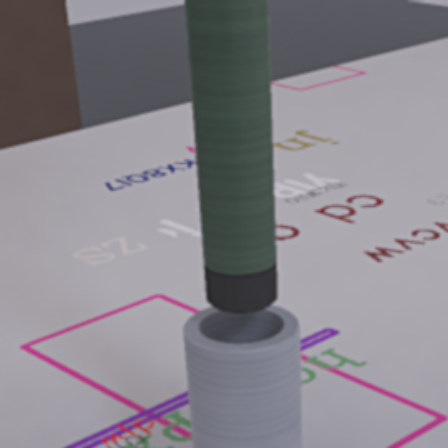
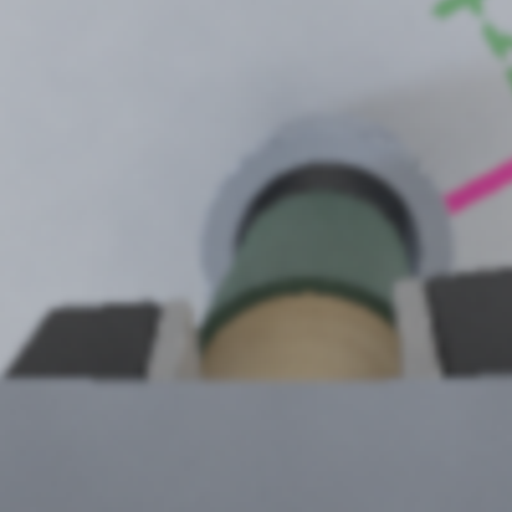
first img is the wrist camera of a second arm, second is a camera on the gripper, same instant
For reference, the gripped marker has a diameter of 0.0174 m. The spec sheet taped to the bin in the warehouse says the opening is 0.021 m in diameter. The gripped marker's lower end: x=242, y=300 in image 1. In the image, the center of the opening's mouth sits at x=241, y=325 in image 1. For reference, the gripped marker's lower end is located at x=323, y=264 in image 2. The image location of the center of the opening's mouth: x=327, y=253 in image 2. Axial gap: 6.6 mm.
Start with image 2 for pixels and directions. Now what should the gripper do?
It's lined up and straight, so slide it straight in.
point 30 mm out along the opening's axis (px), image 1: x=235, y=204
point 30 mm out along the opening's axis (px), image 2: x=324, y=289
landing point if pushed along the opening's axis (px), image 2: x=324, y=257
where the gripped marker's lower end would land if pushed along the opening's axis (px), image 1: x=243, y=325
